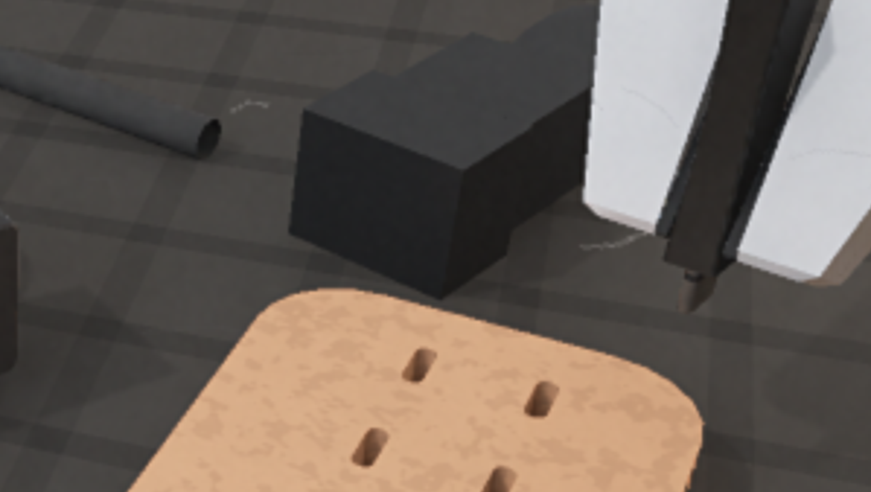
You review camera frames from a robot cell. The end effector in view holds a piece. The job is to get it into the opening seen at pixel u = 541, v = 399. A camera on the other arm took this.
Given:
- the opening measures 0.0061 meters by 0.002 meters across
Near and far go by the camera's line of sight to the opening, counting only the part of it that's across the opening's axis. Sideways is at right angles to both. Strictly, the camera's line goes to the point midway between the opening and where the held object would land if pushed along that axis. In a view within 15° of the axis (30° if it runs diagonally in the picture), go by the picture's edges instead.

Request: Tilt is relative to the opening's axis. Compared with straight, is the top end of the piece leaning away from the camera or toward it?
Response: Away

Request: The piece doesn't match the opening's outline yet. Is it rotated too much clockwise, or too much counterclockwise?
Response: It's rotated too much clockwise.

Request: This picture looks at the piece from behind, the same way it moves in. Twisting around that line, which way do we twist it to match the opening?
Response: Counterclockwise.

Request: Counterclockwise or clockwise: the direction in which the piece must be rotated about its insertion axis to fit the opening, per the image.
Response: counterclockwise

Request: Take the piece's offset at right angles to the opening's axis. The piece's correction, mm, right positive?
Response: -10 mm

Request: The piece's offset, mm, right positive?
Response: 10 mm

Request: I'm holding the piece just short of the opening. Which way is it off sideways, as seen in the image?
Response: Right.
